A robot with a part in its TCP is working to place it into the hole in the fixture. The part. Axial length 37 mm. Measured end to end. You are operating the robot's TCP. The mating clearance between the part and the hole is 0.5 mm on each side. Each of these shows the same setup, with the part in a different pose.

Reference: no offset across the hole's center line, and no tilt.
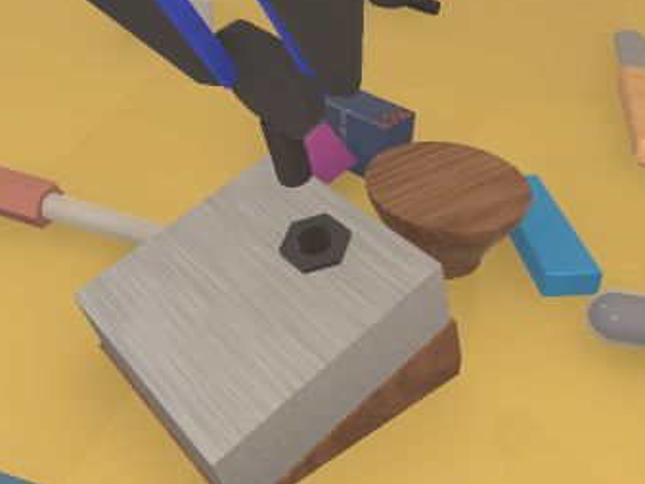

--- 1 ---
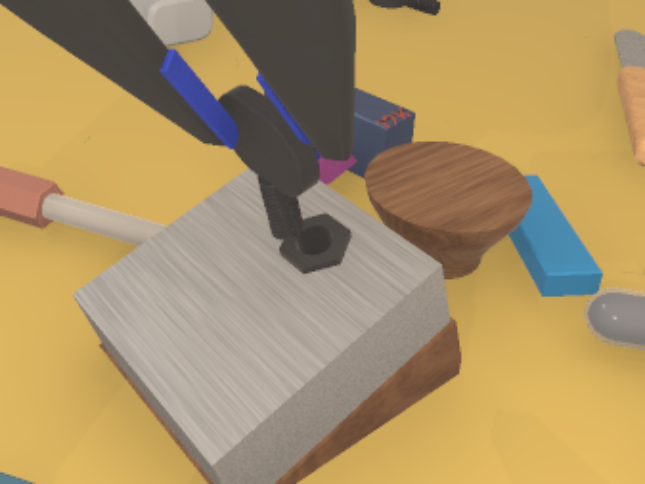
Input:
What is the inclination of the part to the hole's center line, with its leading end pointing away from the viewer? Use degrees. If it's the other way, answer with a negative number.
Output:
-2

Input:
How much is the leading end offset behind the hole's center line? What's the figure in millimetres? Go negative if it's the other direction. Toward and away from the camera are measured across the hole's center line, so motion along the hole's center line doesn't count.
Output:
3

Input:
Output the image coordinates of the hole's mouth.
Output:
(314, 240)

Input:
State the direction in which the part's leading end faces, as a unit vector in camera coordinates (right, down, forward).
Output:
[0.17, 0.79, 0.59]

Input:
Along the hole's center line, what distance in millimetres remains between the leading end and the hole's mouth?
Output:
3 mm

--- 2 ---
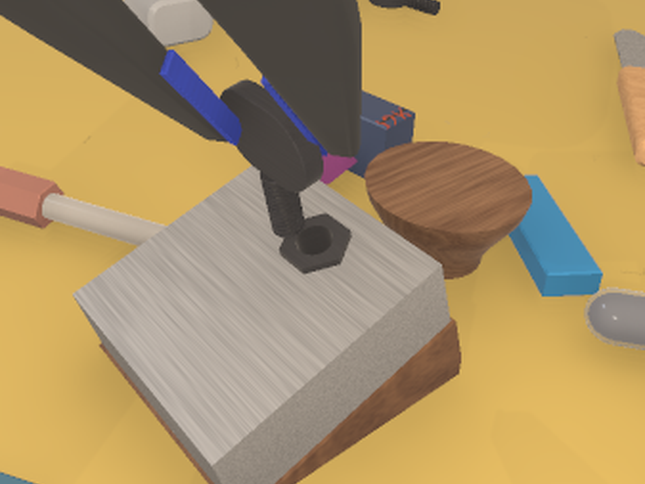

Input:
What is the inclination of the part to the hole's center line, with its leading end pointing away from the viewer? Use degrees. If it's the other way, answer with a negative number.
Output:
-3

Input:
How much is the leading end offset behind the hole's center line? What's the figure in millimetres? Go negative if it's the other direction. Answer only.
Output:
2

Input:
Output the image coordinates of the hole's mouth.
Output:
(314, 240)

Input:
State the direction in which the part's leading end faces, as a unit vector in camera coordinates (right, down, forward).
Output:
[0.16, 0.80, 0.58]

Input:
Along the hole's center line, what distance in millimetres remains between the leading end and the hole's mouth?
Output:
5 mm

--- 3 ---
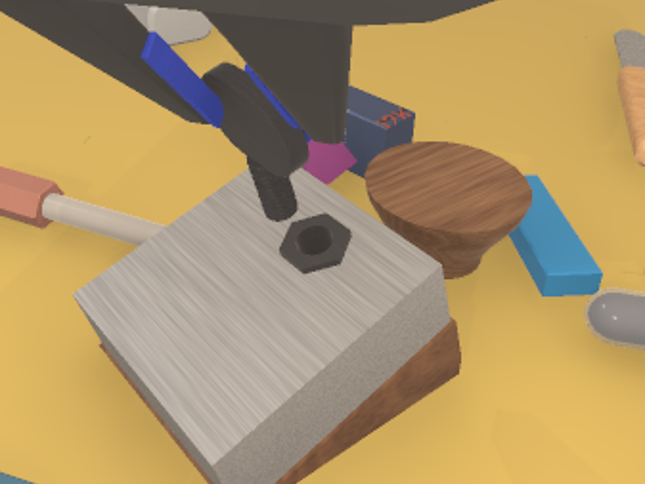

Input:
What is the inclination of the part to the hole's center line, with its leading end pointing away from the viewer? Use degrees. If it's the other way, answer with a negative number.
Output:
0

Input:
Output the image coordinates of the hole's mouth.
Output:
(314, 240)

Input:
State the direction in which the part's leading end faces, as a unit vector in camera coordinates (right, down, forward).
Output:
[0.22, 0.75, 0.62]

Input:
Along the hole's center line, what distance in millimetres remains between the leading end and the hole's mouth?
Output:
12 mm

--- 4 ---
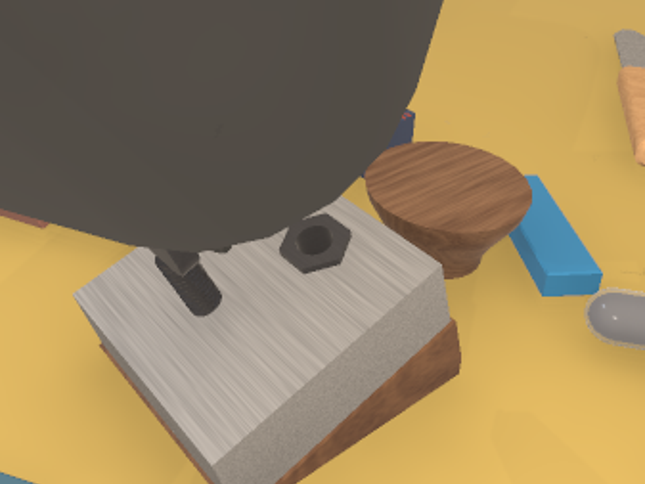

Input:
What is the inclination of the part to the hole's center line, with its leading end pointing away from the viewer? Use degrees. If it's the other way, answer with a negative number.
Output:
-7

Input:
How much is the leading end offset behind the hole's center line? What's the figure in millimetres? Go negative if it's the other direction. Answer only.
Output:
-7

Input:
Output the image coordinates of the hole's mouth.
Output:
(314, 240)

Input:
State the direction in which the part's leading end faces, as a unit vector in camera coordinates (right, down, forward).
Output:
[0.40, 0.75, 0.53]

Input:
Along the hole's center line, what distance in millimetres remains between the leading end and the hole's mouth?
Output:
1 mm

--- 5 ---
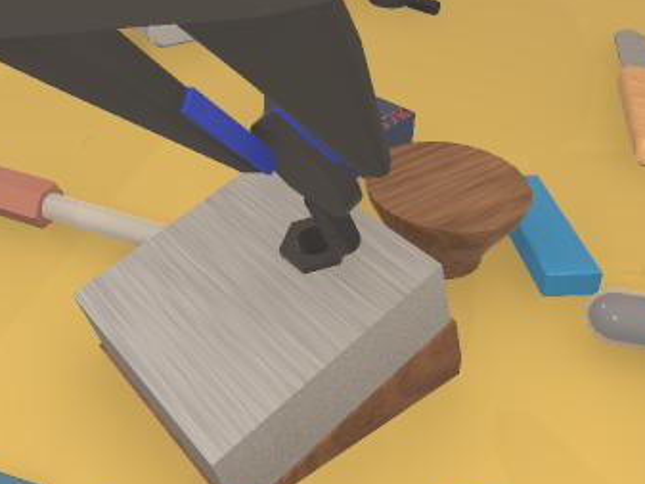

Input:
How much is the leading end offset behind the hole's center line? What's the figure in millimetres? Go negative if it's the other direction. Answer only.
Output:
-4

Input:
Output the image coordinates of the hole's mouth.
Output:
(314, 240)

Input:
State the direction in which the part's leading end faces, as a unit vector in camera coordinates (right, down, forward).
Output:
[0.37, 0.71, 0.61]

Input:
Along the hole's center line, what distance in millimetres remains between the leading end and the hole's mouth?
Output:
1 mm

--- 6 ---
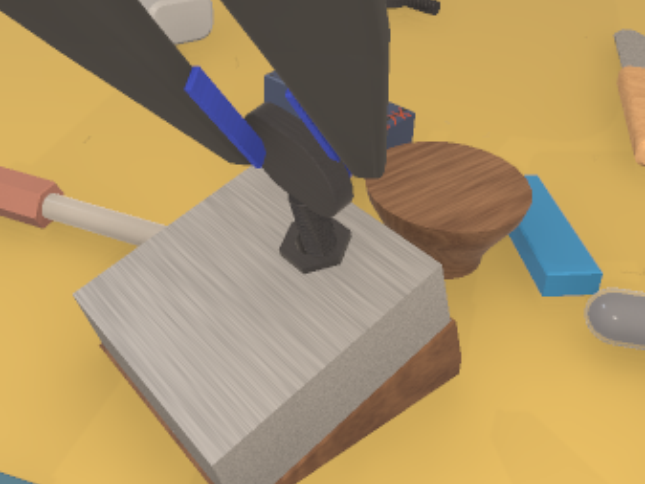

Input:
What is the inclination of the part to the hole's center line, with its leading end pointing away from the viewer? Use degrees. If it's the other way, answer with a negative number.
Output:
0

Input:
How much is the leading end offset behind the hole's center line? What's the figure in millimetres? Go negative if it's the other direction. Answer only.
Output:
-4

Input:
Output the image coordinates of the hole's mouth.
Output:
(314, 240)

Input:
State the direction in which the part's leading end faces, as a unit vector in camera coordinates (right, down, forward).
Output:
[0.22, 0.75, 0.62]

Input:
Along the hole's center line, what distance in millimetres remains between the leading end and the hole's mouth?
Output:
3 mm

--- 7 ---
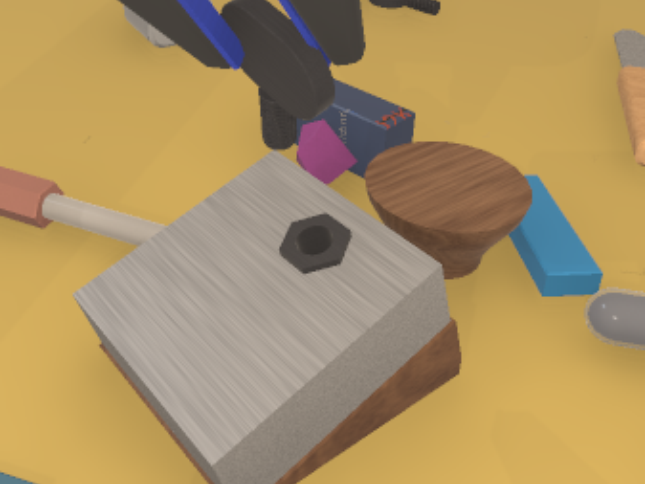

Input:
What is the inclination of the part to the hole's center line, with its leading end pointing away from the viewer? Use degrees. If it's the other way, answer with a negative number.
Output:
14

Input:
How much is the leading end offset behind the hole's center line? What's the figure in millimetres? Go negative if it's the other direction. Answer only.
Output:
10

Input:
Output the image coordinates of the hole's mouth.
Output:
(314, 240)

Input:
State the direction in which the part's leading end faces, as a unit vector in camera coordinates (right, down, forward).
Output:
[0.03, 0.61, 0.79]

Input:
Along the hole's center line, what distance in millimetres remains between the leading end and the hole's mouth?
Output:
24 mm
